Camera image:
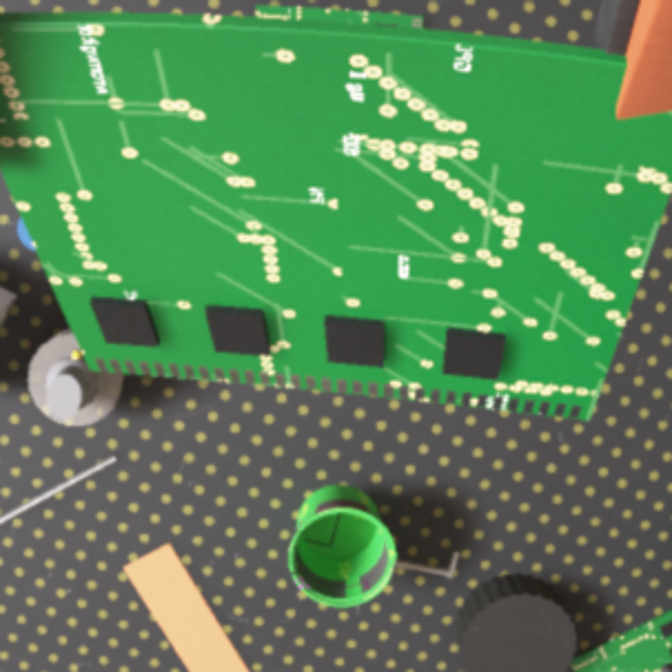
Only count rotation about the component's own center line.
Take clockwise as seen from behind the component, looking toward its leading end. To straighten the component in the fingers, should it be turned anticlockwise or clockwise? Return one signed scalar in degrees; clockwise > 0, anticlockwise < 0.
-5
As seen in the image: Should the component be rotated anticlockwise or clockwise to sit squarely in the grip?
anticlockwise
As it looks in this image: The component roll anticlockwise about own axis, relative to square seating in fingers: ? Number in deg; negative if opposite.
-5
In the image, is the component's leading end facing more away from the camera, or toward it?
away
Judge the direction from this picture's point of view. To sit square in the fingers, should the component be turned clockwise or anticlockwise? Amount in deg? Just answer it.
5° anticlockwise
